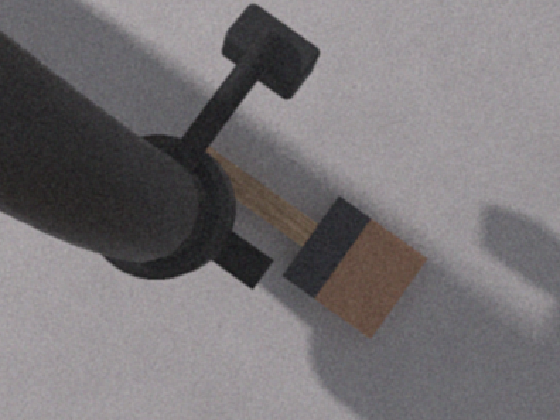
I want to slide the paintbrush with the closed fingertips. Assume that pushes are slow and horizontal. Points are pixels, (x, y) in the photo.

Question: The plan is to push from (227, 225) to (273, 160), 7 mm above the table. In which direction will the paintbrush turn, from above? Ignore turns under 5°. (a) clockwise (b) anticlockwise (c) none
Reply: a

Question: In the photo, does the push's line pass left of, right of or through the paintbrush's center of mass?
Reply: Left of it

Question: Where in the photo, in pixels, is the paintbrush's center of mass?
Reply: (317, 240)
